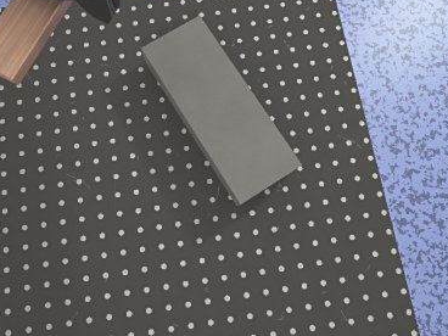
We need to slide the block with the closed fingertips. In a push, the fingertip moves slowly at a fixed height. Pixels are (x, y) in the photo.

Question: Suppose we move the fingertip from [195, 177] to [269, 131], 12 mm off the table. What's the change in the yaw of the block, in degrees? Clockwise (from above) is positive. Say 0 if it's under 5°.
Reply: -41
